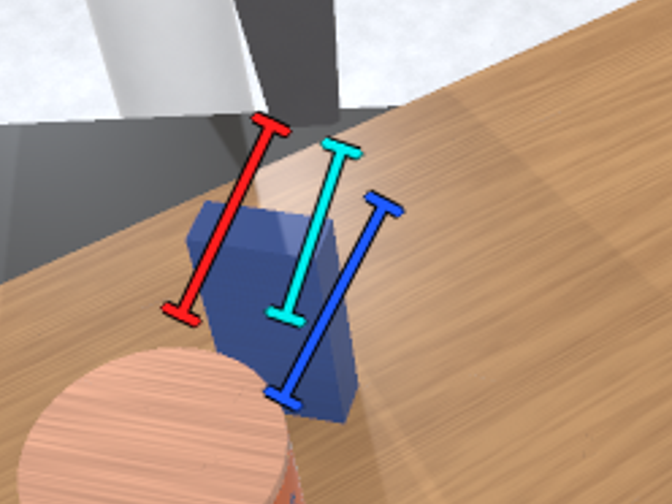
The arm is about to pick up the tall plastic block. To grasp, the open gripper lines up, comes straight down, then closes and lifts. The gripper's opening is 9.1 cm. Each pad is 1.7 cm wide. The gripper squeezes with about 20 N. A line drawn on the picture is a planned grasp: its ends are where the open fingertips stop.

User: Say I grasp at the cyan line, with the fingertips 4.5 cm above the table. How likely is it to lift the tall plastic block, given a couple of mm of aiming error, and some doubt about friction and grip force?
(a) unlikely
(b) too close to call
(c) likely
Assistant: a
